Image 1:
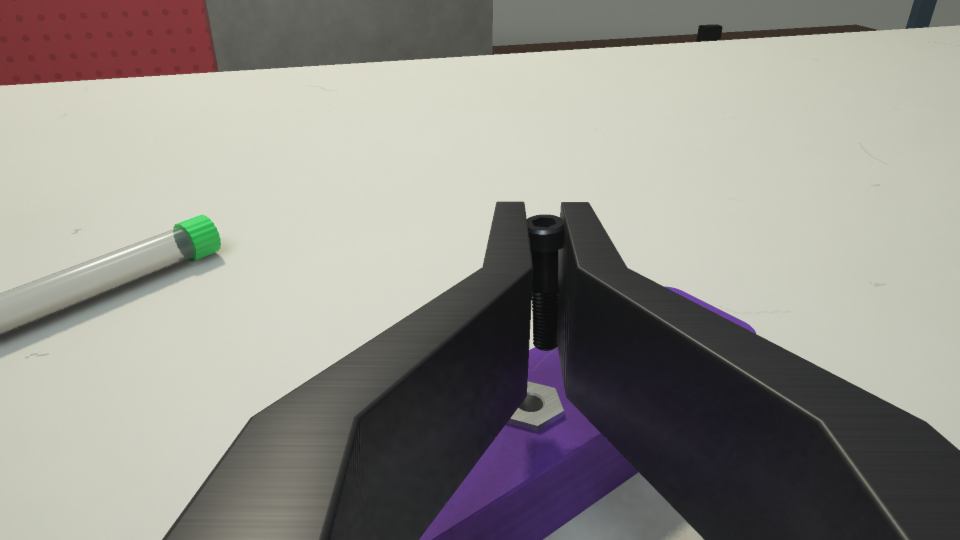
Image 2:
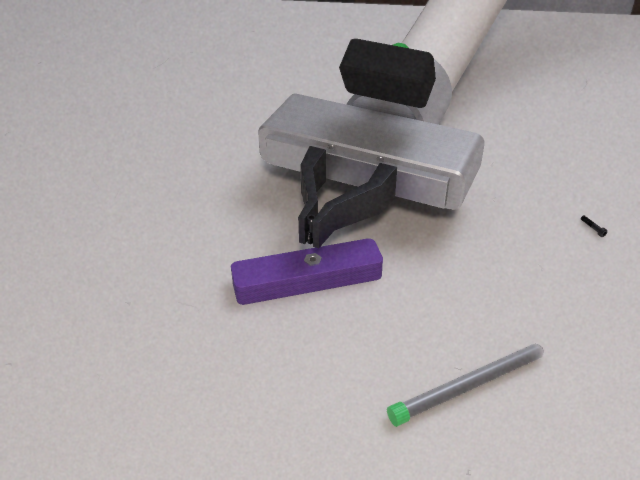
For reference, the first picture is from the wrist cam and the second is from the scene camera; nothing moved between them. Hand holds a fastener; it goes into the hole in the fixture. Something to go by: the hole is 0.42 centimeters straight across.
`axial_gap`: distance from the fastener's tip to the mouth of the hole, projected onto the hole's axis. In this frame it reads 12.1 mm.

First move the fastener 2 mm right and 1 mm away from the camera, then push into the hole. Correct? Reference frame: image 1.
Not yet. That move goes the wrong way. Tilt the fastener's rear end 4.0° right, pivoting on its tip. Shift the fastener 2 mm left and 1 mm away from the camera. Then slide it straight in.
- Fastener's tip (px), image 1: (546, 344)
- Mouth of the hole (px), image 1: (530, 401)
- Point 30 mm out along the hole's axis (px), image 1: (539, 235)
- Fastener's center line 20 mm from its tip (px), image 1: (543, 222)
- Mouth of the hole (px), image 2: (312, 258)
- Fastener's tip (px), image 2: (310, 242)
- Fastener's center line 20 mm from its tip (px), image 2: (311, 217)
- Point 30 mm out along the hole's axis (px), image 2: (312, 221)
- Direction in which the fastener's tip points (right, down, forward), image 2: [-0.04, 0.72, 0.69]
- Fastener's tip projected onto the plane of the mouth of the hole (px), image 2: (310, 257)
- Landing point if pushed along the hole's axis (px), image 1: (542, 406)
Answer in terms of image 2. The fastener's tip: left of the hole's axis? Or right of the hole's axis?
Left
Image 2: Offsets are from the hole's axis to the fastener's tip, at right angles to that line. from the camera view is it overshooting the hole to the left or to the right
to the left
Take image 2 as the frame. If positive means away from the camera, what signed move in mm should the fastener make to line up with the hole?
-2 mm
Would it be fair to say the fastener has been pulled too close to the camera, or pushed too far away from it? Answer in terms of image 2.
pushed
